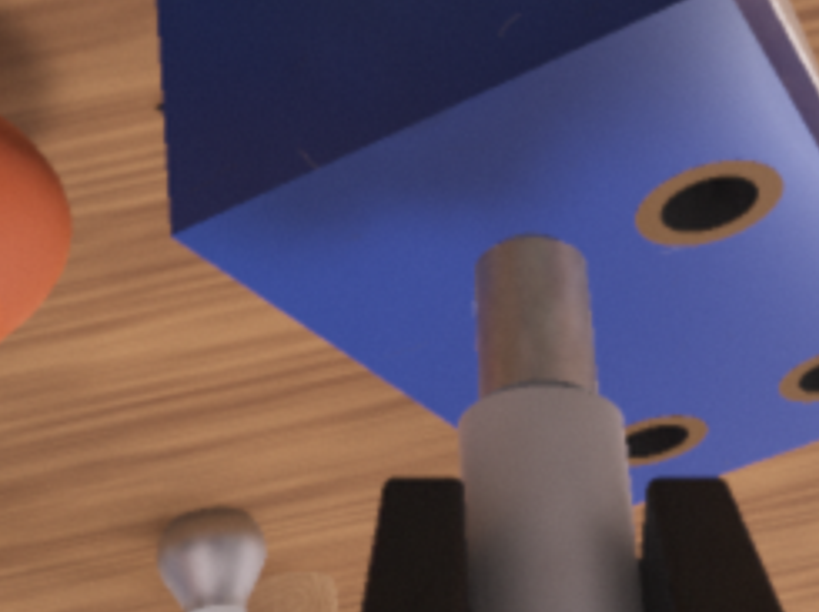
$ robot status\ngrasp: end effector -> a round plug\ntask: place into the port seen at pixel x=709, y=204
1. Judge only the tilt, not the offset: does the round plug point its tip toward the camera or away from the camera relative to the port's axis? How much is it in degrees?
away, 4°

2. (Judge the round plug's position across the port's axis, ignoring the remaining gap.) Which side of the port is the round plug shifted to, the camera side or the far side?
The camera side, 16.8 mm.

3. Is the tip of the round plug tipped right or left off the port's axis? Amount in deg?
right, 9°

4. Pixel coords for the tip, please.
(529, 254)

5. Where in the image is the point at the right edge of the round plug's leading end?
(567, 248)

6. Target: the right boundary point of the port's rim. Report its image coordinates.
(758, 190)

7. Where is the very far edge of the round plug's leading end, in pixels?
(537, 274)

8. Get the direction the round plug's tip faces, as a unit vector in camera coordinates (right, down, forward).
[0.00, -0.76, 0.64]

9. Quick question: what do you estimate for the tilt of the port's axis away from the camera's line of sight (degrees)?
60°

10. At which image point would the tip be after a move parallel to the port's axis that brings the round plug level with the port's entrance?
(504, 153)

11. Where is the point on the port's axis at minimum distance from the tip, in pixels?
(742, 297)
